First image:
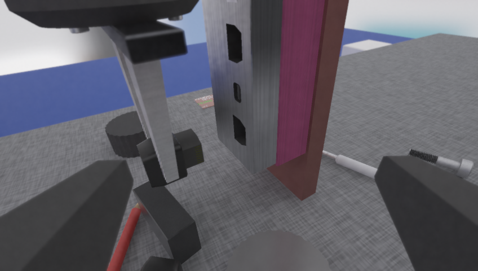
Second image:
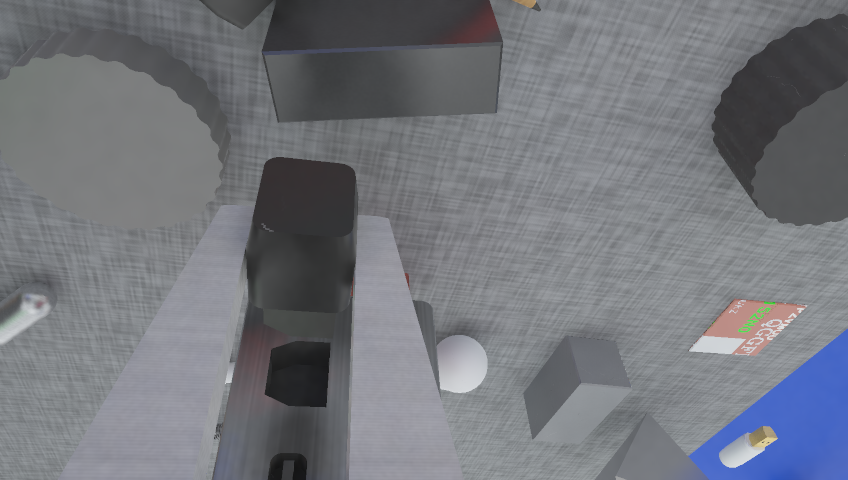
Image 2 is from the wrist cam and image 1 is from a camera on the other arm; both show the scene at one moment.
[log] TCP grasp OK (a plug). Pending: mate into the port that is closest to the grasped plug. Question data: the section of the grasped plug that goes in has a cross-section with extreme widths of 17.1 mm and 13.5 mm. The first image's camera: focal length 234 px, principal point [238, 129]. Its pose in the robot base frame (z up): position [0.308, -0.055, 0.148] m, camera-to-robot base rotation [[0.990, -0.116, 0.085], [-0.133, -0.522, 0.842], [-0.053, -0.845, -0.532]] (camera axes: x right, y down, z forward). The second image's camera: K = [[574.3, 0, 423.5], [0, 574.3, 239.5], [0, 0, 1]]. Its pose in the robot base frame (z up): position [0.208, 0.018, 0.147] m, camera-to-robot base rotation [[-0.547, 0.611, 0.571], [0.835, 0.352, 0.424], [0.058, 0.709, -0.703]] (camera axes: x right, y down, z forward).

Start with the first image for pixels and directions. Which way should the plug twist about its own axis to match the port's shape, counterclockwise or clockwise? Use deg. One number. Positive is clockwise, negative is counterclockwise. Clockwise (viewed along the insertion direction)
0
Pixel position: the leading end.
[198, 146]
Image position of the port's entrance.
[239, 131]
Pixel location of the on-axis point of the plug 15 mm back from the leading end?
[171, 156]
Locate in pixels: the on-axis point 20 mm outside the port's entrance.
[209, 143]
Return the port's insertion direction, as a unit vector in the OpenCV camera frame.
[0.86, -0.31, 0.41]
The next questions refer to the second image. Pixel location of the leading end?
[301, 302]
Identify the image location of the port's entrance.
[298, 372]
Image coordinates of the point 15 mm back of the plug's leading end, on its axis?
[304, 252]
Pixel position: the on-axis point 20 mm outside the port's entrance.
[300, 321]
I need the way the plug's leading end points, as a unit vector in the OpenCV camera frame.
[-0.18, 0.70, 0.69]
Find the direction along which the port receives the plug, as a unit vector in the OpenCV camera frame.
[-0.17, 0.70, 0.69]
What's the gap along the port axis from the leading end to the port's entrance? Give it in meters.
0.0265 m
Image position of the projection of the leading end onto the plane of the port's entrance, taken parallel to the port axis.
[298, 373]
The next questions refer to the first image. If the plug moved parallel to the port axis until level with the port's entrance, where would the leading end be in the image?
[239, 131]
